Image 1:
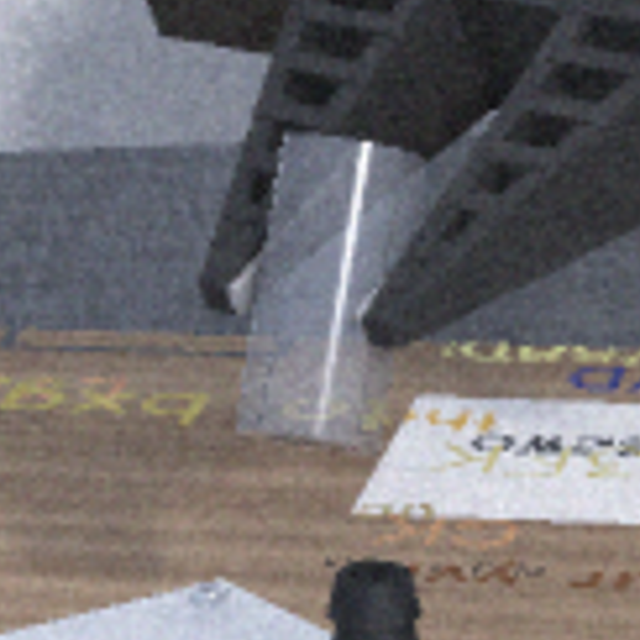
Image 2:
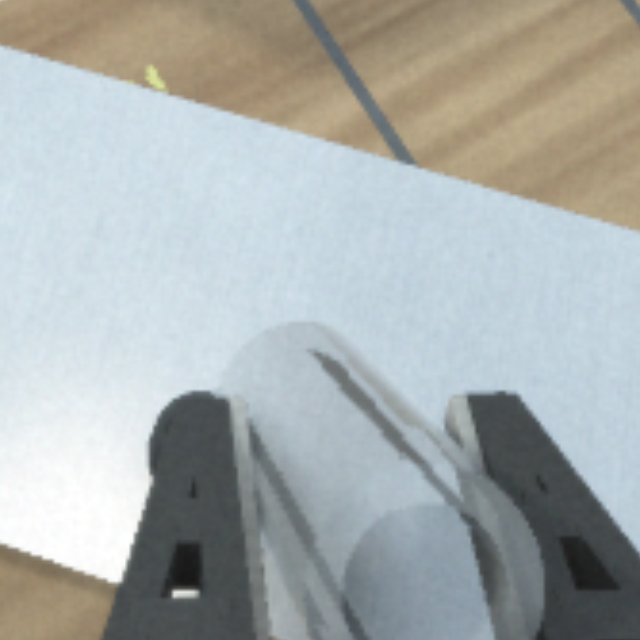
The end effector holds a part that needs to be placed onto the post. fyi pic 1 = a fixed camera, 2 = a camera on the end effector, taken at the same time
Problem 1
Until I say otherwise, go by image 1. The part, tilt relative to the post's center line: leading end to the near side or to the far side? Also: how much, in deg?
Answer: Near side, 22°

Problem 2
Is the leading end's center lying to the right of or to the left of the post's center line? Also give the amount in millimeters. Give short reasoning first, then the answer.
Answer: Leading end at (306, 443), post at (373, 573)
Gap along the axis ≈ 14.9 mm
Pushed straight on, it lands at (310, 563)
Its miss has a component of 62.7 px left
Scale that way ≈ 8.53 px/mm
Offset = 62.7 / 8.53 = 7.4 mm
Final answer: Left, 7.4 mm

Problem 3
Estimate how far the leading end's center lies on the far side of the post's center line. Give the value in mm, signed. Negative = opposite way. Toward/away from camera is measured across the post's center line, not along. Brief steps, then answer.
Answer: Leading end at (306, 443), post at (373, 573)
Gap along the axis ≈ 14.9 mm
Pushed straight on, it lands at (310, 563)
Its miss has a component of 11.3 px to the far side
Scale that way ≈ 2.9 px/mm
Offset = 11.3 / 2.9 = 3.9 mm
Final answer: +3.9
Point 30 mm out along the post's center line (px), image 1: (366, 327)
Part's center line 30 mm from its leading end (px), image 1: (348, 190)
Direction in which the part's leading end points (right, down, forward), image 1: [-0.16, 0.99, -0.05]
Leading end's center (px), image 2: (300, 410)
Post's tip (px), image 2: (205, 442)
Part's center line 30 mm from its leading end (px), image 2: (401, 557)
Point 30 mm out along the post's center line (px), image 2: (229, 414)
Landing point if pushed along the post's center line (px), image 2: (281, 424)

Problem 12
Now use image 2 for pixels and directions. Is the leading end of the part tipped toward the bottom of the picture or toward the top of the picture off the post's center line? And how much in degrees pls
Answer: Up, 24°

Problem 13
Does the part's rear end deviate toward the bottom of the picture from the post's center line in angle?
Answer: Yes
